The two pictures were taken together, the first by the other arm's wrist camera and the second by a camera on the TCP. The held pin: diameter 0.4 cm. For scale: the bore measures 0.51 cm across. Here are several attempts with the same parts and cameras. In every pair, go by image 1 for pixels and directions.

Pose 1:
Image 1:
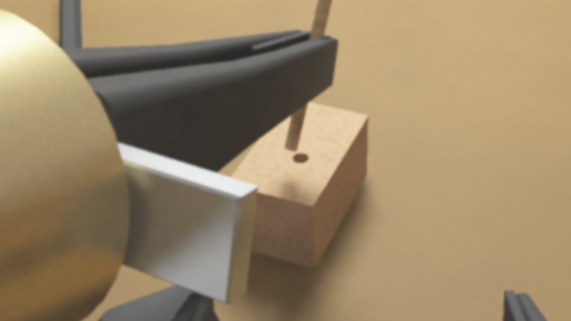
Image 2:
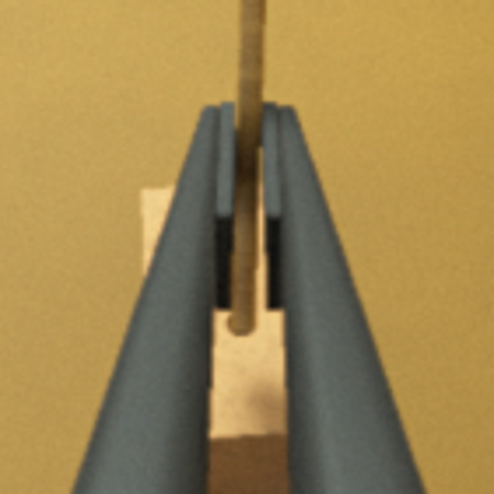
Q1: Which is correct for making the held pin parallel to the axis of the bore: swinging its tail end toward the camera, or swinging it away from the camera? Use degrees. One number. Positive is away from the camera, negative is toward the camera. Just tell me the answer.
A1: -26

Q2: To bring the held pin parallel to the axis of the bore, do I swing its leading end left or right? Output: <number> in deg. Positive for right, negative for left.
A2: +15
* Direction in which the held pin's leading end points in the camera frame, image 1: [-0.23, 0.96, 0.16]

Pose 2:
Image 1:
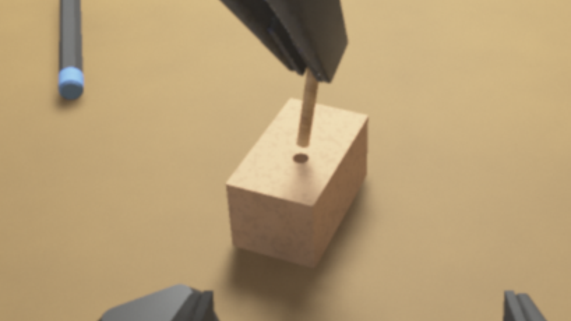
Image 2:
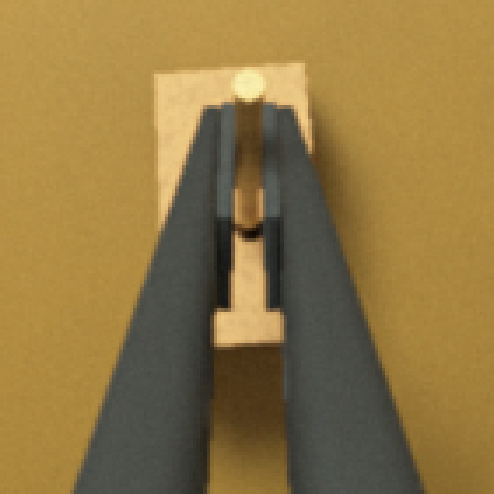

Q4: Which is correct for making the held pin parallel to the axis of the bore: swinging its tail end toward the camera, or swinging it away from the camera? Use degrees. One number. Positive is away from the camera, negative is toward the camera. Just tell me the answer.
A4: -8

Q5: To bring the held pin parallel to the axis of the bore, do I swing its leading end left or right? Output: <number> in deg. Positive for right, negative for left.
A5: +9
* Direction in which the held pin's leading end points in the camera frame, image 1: [-0.16, 0.87, 0.47]

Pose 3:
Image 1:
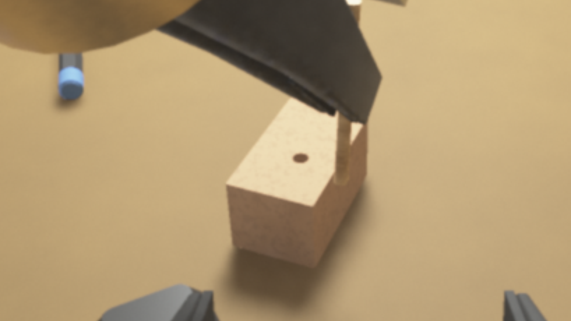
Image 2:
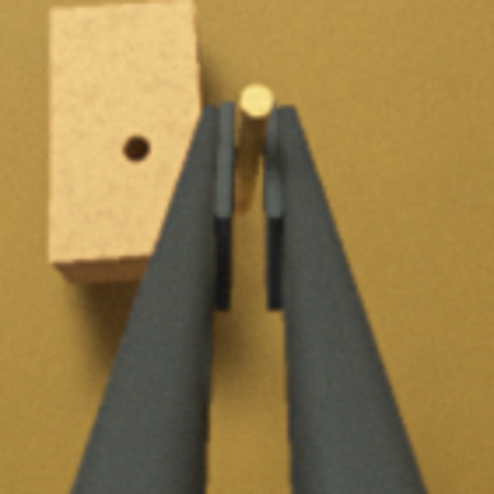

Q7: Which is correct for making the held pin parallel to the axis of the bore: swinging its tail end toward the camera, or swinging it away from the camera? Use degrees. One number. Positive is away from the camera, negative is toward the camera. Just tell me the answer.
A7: 0

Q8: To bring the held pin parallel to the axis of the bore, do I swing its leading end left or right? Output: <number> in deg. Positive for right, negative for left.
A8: +3
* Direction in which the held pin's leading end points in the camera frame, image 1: [-0.06, 0.80, 0.60]

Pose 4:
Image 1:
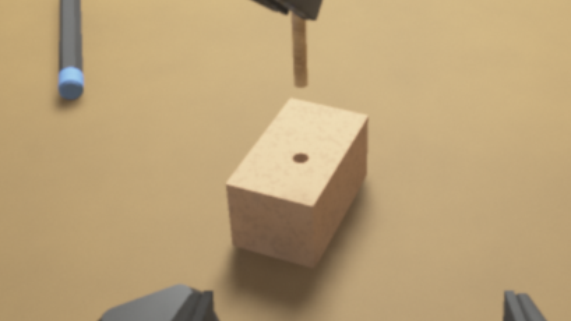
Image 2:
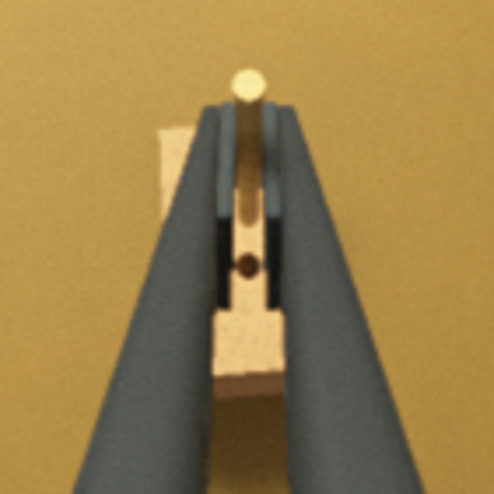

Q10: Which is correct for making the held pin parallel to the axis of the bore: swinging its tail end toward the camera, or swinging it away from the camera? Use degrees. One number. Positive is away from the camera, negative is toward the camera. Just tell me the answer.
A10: 0

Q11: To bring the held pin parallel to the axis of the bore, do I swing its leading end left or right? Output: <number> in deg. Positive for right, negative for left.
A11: 0
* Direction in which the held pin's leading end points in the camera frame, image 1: [-0.01, 0.80, 0.60]

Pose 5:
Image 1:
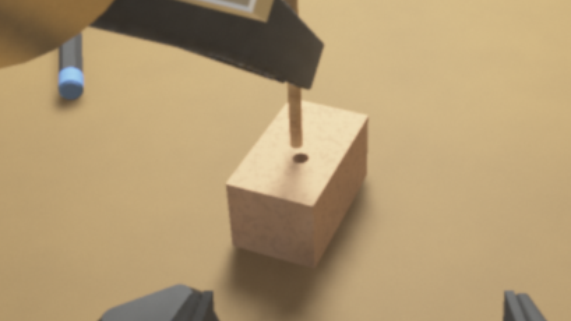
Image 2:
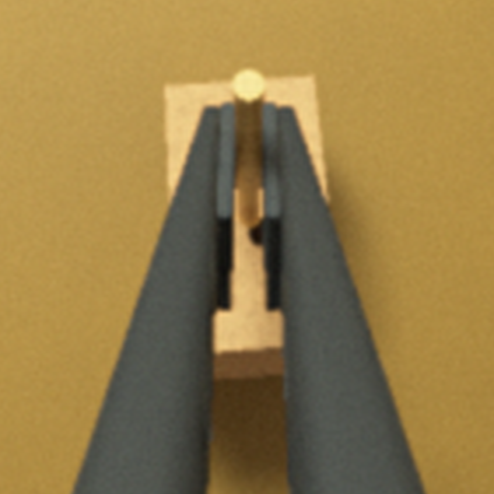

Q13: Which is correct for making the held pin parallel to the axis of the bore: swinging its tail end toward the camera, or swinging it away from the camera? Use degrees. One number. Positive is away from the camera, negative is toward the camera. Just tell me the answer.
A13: 0

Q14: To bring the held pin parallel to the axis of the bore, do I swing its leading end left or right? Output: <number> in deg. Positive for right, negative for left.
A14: 0
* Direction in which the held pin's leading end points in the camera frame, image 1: [-0.01, 0.80, 0.60]

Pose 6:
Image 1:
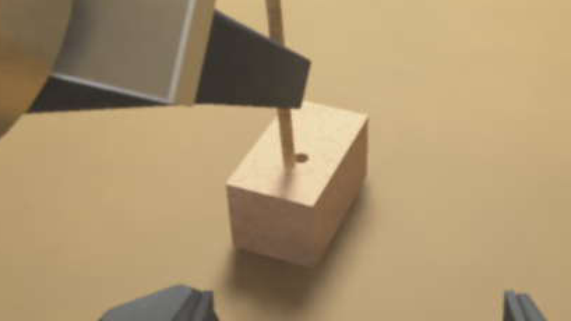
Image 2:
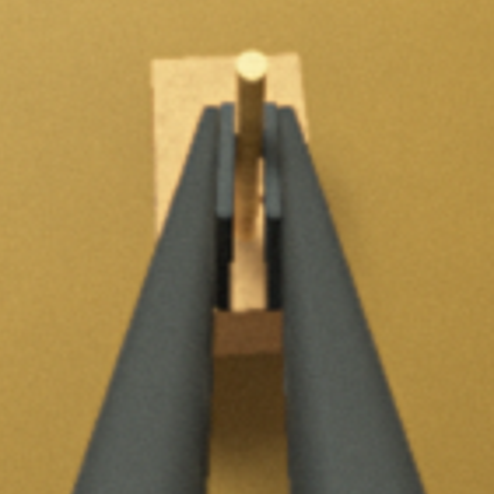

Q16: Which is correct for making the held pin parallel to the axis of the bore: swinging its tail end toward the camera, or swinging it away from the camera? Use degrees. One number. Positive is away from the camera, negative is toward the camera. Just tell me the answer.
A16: -1

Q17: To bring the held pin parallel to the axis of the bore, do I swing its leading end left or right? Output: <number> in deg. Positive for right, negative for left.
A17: -2
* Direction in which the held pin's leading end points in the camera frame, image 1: [0.03, 0.81, 0.58]
